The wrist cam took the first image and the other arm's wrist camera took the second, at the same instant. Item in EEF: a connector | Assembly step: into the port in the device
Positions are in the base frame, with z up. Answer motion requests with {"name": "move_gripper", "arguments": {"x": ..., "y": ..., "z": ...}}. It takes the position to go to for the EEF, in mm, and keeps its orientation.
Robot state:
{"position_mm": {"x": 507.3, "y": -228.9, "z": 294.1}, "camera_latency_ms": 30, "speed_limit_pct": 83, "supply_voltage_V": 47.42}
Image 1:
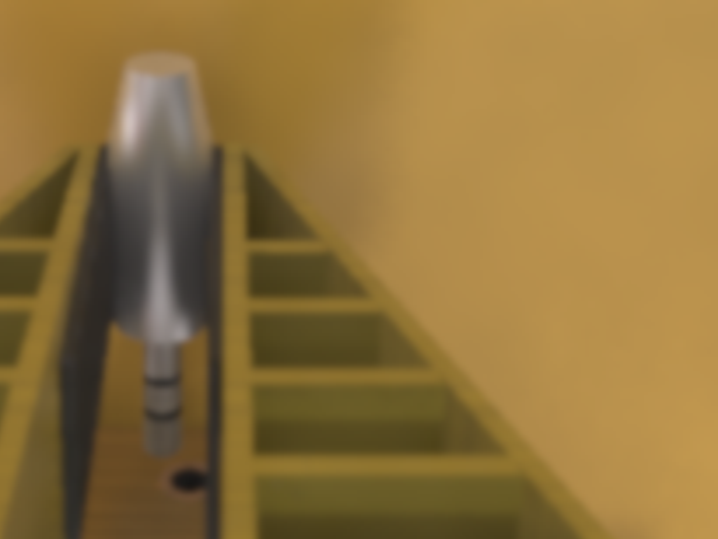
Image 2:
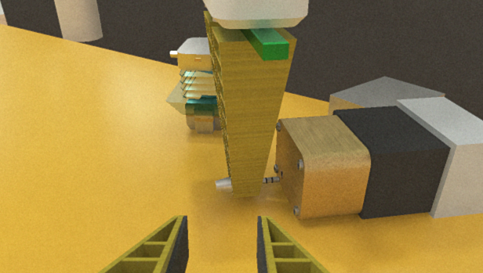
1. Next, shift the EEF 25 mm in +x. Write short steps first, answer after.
Now at {"x": 507.3, "y": -228.9, "z": 294.1}
Move by {"x": 25.0, "y": 0.0, "z": 0.0}
x: 507.3 + 25.0 = 532.3
y: -228.9 + 0.0 = -228.9
z: 294.1 + 0.0 = 294.1
=> {"name": "move_gripper", "arguments": {"x": 532.3, "y": -228.9, "z": 294.1}}
